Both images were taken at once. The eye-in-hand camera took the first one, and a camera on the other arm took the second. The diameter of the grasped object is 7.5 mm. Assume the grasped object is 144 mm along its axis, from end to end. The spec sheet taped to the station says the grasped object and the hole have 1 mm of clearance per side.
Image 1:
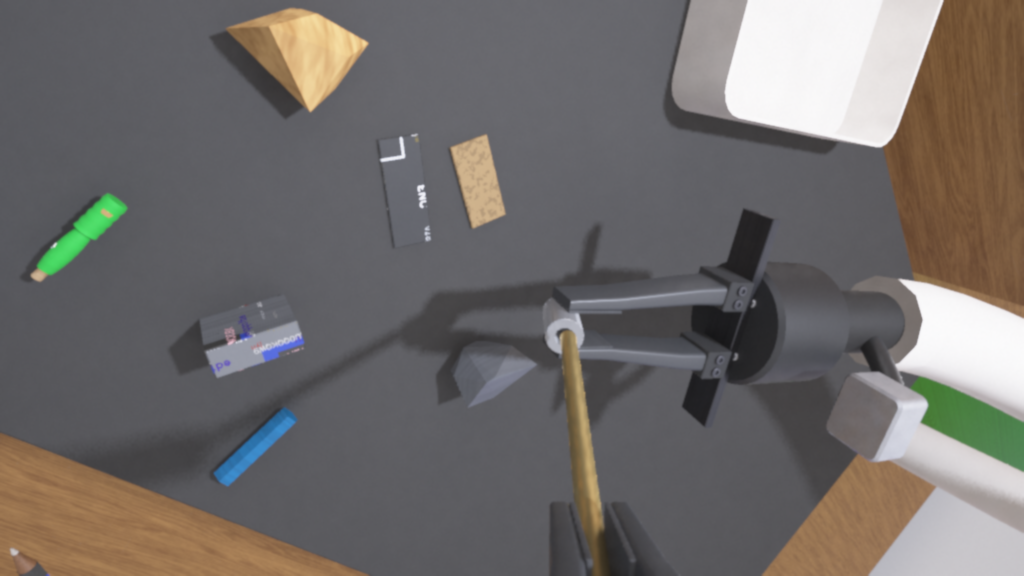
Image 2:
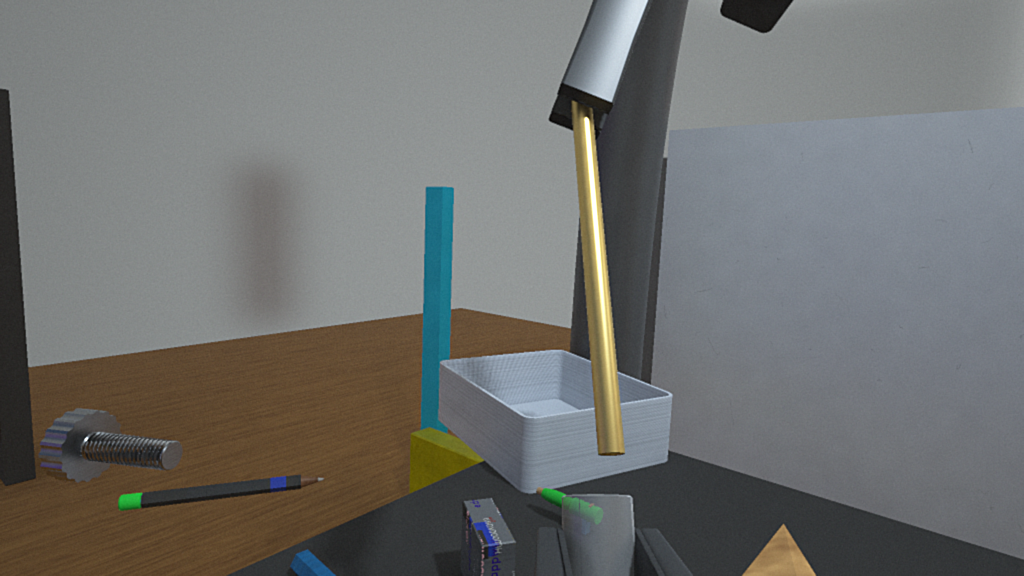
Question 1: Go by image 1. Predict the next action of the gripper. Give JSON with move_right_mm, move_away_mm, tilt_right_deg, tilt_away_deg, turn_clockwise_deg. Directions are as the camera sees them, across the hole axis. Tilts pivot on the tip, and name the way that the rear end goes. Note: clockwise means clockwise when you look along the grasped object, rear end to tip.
{"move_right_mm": -1.6, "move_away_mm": 4.3, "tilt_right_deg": 2, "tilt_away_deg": -1, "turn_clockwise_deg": 0}
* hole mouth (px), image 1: (564, 336)
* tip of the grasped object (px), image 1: (568, 337)
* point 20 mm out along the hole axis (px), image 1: (567, 355)
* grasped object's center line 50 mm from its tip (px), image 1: (574, 395)
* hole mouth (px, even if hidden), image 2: (596, 496)
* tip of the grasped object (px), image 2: (611, 454)
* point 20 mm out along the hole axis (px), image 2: (593, 420)
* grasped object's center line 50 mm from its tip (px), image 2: (597, 289)
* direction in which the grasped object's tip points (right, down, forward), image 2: [0.02, 0.91, -0.41]
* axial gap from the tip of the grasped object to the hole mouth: 11 mm
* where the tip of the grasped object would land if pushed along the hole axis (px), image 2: (613, 496)
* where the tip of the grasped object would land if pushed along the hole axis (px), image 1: (566, 328)
